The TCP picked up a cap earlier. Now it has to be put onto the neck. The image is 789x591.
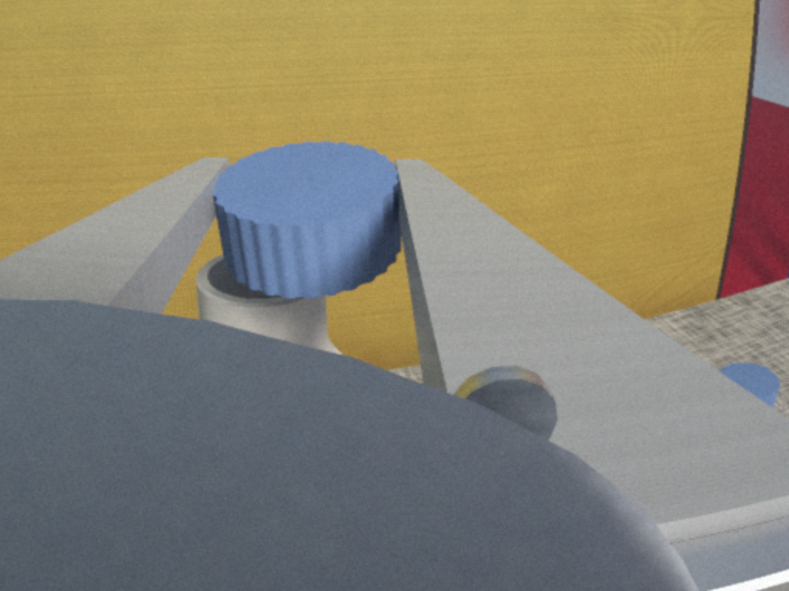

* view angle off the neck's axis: 63 deg
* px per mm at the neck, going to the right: 4.2
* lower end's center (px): (312, 246)
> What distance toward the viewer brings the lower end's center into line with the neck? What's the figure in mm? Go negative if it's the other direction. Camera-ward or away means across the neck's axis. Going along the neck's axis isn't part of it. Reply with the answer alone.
-19.0
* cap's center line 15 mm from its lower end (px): (305, 181)
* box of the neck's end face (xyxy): [198, 247, 323, 303]
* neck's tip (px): (260, 273)
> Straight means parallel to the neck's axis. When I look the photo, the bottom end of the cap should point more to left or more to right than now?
left
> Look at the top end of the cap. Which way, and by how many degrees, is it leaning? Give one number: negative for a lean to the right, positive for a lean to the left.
+5°
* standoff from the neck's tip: 15.5 mm
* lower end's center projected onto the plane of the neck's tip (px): (314, 311)
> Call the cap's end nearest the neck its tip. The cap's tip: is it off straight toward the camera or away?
Away, by 7°.
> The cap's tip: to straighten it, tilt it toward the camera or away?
Toward, by 7°.
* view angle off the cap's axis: 58 deg
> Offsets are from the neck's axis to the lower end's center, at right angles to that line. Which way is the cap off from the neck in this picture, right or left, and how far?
Right, 11.6 mm
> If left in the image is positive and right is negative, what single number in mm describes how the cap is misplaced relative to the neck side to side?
-11.6 mm
